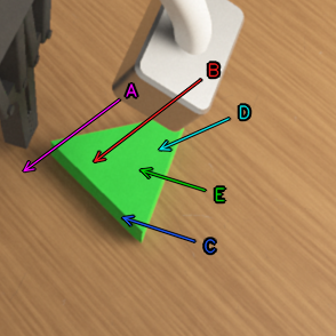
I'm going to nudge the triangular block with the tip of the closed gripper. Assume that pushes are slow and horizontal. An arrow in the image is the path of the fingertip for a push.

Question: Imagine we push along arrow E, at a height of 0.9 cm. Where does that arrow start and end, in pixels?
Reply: From (204, 190) to (141, 170)

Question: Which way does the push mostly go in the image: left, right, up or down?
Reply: left

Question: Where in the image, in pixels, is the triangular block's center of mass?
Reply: (126, 167)

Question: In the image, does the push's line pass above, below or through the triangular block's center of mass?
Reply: Through it

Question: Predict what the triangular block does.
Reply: It slides along with almost no turn.
